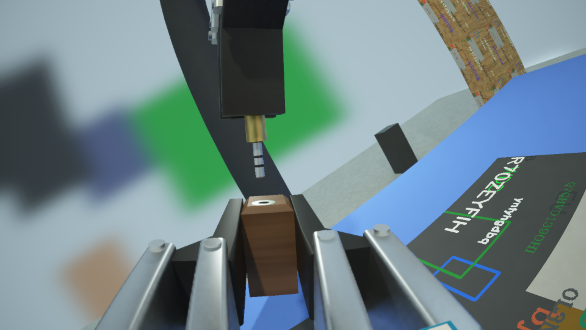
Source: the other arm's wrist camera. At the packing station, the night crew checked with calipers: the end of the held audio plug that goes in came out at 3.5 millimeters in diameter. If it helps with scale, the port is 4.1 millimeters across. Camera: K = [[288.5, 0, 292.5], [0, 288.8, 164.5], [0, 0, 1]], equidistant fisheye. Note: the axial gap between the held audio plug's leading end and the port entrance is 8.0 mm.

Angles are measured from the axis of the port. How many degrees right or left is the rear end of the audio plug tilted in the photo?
2° left.
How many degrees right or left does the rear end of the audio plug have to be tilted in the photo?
2° right.
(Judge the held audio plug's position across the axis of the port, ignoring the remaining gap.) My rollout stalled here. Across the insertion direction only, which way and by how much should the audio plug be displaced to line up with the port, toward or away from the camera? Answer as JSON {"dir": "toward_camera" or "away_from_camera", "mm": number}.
{"dir": "toward_camera", "mm": 9}
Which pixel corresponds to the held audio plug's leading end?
(260, 177)
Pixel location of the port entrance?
(263, 202)
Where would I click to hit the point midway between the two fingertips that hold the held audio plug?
(250, 116)
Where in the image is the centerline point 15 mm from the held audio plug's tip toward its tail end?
(256, 138)
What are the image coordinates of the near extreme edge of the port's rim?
(263, 203)
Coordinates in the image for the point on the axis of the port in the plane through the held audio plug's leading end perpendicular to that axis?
(262, 180)
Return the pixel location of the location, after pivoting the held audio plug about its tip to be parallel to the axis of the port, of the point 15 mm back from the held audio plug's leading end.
(258, 138)
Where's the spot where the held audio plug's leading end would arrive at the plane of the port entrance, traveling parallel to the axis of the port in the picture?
(261, 197)
